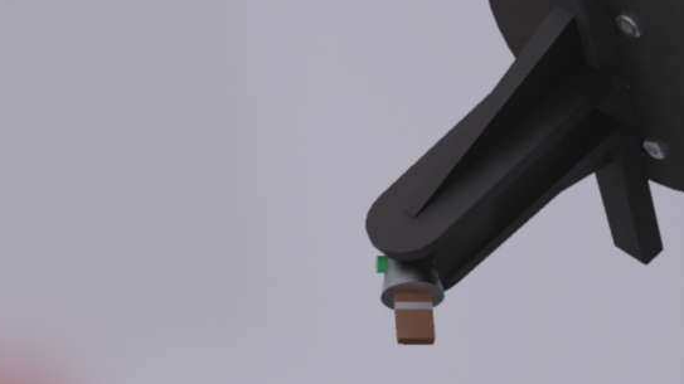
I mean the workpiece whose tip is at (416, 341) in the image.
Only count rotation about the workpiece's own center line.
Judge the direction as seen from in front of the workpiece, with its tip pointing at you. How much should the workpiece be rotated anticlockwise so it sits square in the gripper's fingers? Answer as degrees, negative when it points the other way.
22
